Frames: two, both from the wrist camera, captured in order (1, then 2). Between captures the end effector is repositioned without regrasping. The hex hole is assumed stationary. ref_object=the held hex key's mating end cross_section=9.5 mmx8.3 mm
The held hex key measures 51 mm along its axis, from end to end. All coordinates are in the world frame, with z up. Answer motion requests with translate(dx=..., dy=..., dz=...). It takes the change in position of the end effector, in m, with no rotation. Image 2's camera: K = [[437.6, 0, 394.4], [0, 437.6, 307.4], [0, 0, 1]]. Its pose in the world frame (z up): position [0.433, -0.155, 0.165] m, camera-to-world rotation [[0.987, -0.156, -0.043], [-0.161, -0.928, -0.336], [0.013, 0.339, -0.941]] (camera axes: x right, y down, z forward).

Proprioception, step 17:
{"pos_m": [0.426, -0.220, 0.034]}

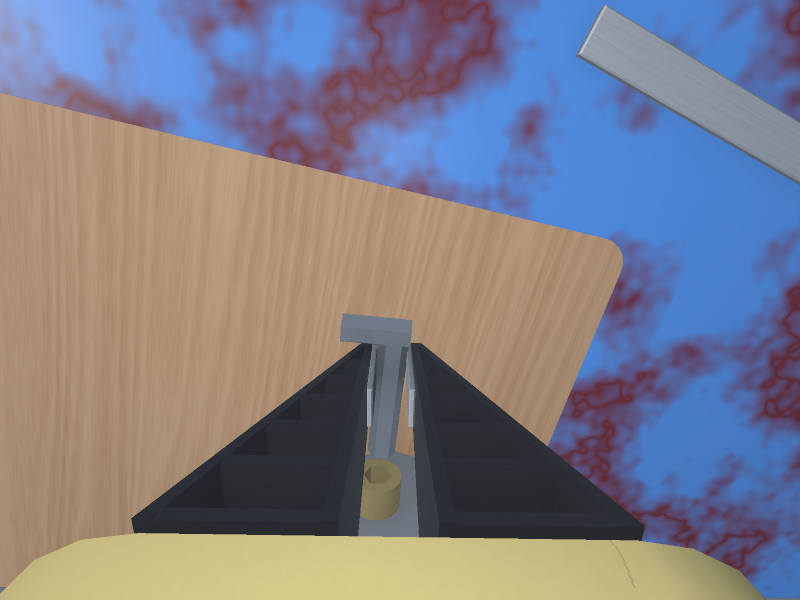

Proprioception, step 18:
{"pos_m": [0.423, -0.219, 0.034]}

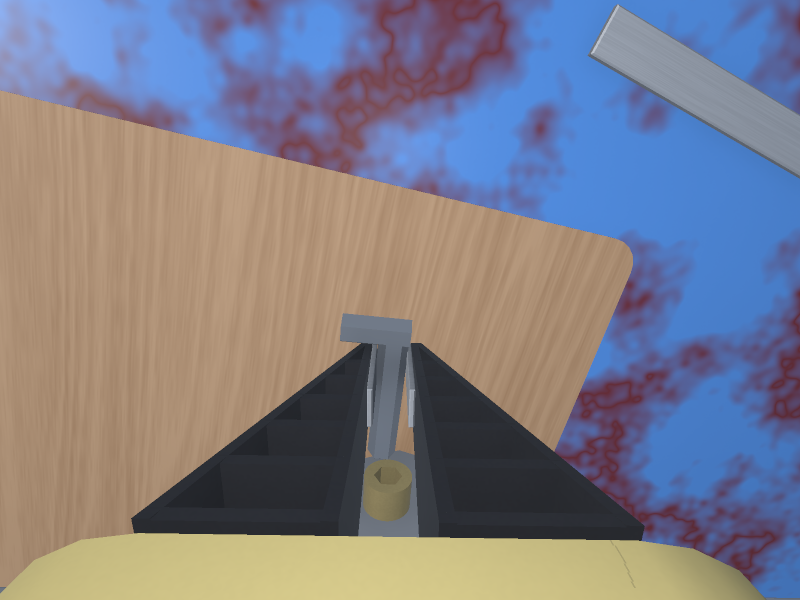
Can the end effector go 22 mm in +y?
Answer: translate(dx=0.000, dy=0.022, dz=0.000)
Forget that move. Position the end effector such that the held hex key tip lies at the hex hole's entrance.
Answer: translate(dx=0.000, dy=-0.012, dz=-0.002)
